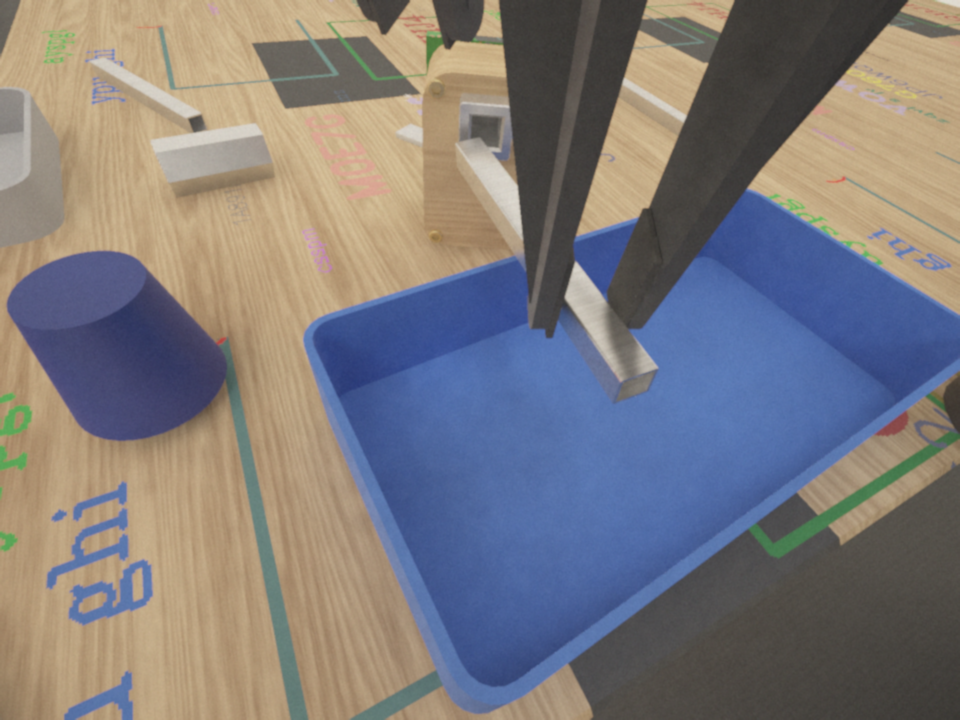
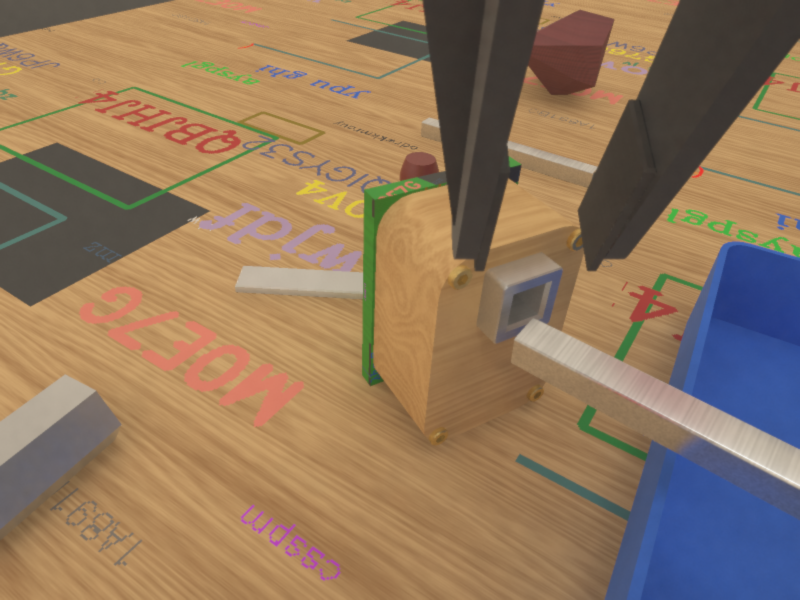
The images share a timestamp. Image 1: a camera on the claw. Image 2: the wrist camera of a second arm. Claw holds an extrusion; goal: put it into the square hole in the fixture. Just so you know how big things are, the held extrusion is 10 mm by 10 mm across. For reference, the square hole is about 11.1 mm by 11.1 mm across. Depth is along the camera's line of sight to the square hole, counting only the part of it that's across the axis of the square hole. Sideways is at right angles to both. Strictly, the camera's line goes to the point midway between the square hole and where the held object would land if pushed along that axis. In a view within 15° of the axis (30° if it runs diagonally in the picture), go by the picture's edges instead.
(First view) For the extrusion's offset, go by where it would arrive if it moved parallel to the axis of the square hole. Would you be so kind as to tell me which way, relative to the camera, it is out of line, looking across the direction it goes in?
Away from the camera

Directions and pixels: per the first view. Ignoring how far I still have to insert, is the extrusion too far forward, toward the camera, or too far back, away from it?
It's too far back.

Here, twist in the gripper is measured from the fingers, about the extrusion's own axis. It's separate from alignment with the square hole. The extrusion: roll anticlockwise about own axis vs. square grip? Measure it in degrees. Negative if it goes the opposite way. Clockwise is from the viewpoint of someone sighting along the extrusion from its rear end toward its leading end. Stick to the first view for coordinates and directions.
+2.4

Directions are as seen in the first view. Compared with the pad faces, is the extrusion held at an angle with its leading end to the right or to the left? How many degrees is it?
left, 20.8°

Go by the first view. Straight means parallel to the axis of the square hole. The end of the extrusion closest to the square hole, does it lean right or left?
It leans left.

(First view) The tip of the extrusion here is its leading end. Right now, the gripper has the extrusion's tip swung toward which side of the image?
Left

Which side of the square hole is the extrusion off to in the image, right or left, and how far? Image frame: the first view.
Left, 6 mm

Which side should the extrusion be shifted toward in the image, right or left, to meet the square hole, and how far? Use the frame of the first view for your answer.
Right, 6 mm

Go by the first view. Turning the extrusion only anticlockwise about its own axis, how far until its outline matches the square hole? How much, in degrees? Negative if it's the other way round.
-7.2

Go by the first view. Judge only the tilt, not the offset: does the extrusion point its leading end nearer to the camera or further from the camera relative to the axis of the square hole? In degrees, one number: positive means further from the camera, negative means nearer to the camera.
-1.3

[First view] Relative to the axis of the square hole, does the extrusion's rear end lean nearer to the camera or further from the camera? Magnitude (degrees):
further, 1.3°
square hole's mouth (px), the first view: [485, 133]
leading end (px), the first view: [468, 153]
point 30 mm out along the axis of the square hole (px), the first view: [486, 174]
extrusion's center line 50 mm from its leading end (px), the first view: [523, 229]
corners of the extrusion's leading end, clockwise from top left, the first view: [455, 142], [480, 136], [481, 162], [457, 168]
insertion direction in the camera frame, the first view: [0.00, -0.77, 0.64]
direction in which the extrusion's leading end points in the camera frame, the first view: [-0.36, -0.74, 0.57]
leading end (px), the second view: [522, 340]
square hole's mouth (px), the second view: [528, 306]
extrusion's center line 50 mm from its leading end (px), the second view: [712, 439]
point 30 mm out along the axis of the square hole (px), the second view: [608, 377]
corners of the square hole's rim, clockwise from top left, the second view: [516, 296], [548, 285], [540, 316], [509, 328]
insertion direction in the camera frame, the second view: [-0.50, -0.56, 0.66]
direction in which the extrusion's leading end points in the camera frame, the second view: [-0.78, -0.42, 0.47]
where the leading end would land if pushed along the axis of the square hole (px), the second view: [508, 327]
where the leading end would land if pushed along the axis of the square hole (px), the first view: [469, 145]
